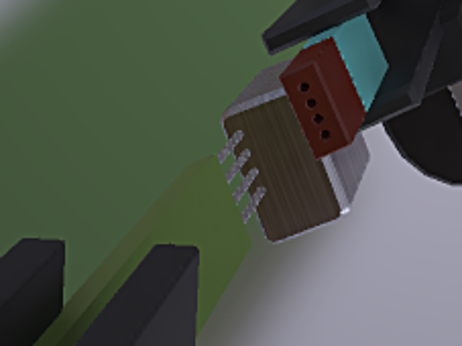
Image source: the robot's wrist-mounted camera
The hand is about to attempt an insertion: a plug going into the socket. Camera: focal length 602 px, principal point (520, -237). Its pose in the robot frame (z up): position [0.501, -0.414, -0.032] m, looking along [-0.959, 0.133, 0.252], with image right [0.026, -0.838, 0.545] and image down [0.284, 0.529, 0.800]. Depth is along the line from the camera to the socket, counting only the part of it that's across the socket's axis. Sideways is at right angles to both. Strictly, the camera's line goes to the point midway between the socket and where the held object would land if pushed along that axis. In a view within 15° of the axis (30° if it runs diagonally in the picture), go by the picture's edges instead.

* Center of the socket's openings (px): (314, 111)
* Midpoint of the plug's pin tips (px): (250, 162)
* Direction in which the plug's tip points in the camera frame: [0.01, 0.02, 1.00]
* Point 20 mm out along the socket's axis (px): (252, 209)
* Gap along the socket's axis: 12.0 mm
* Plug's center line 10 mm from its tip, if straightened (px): (209, 220)
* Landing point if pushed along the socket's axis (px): (287, 109)

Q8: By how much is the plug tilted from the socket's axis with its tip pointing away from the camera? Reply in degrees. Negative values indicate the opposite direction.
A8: 0

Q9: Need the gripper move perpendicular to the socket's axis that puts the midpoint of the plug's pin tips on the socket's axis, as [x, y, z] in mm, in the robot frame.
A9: [0.2, -3.2, 2.4]

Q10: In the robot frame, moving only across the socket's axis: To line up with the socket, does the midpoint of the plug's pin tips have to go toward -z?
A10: No

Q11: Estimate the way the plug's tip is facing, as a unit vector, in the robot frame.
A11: [-0.95, 0.13, 0.28]

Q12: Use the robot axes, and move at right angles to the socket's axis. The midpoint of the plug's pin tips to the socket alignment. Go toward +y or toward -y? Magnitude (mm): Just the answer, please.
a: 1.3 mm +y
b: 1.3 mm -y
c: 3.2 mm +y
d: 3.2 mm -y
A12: d

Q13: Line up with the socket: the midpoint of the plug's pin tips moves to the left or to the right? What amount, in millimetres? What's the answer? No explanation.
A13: Right, 3.4 mm
